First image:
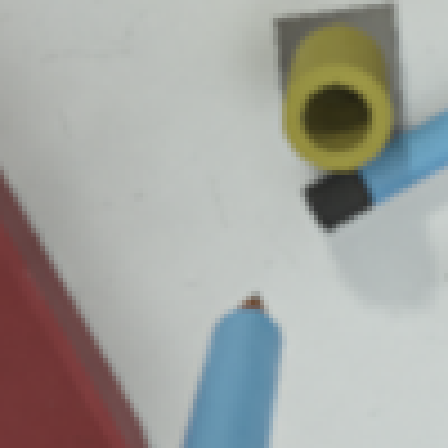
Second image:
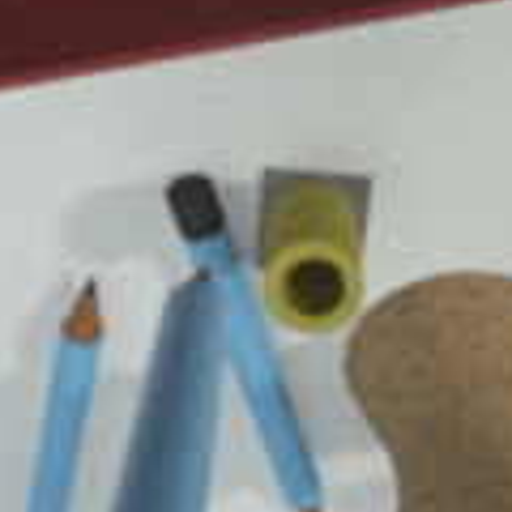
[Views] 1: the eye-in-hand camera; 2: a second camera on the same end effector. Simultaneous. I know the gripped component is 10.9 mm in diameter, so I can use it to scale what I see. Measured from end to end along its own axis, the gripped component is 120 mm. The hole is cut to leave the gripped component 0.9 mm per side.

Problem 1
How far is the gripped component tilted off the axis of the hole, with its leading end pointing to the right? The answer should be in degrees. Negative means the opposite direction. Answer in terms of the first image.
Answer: 0

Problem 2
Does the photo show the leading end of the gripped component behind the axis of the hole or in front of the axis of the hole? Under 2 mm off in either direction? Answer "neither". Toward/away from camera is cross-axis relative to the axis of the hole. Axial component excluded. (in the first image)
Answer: Behind

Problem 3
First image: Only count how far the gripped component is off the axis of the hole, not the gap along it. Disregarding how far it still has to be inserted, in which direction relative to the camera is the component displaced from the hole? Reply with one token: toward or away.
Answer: away

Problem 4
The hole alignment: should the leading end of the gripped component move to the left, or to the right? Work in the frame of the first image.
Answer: Right

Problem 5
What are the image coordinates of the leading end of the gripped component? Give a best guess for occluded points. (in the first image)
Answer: (255, 295)

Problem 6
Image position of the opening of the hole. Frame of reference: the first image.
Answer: (336, 118)

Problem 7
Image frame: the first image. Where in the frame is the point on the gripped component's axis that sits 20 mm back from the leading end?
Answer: (245, 351)

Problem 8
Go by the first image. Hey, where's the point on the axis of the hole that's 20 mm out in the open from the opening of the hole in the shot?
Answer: (334, 151)

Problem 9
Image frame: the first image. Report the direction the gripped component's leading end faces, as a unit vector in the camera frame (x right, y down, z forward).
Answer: [0.00, -0.28, 0.96]

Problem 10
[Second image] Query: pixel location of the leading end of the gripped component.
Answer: (204, 269)

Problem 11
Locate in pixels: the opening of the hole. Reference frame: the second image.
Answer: (314, 287)

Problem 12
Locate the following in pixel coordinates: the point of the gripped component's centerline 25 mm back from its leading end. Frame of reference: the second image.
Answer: (191, 336)

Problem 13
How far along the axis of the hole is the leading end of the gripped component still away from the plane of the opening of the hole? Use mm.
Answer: 29.3 mm

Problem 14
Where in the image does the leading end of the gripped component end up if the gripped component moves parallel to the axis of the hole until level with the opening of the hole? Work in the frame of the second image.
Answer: (216, 209)

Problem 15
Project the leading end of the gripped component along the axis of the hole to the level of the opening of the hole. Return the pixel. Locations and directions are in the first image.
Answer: (268, 231)

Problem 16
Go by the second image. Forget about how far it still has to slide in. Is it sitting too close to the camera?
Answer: Yes

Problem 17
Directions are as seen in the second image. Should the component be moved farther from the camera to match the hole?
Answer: Yes
